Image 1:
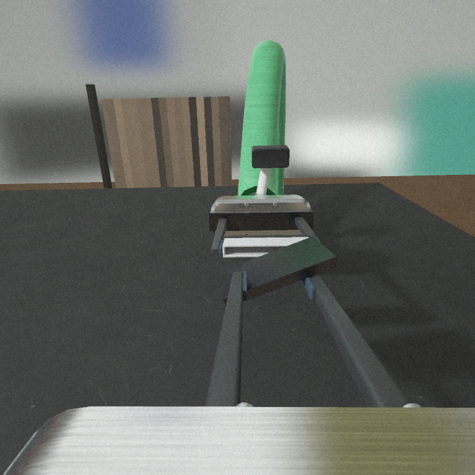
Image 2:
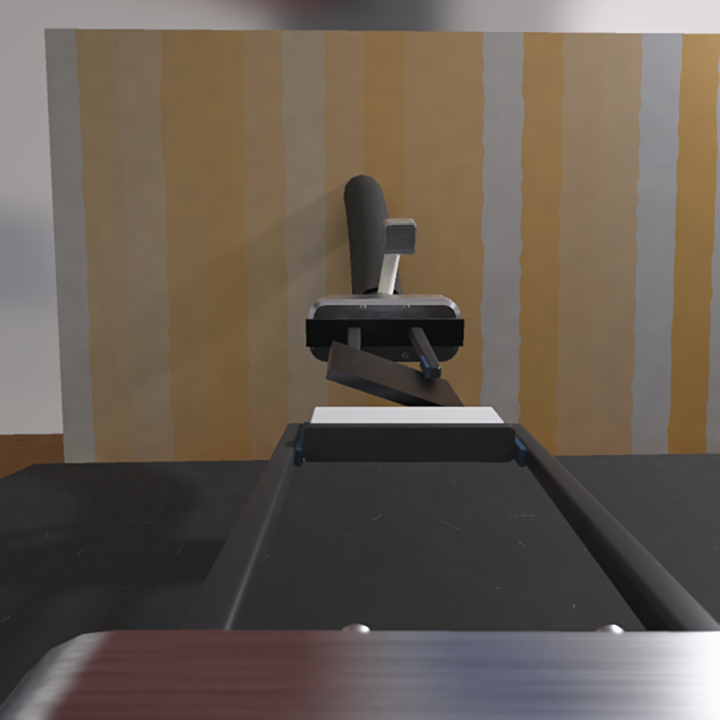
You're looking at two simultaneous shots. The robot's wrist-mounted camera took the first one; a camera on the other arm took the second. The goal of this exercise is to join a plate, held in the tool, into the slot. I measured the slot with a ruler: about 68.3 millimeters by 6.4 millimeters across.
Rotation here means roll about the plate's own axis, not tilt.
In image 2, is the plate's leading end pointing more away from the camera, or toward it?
Toward
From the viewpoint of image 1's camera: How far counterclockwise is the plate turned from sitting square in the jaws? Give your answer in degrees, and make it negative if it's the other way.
20.3
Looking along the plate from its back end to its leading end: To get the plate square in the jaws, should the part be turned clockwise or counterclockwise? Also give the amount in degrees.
20.3° clockwise
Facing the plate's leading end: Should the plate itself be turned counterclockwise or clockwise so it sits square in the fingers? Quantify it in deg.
20.3° counterclockwise
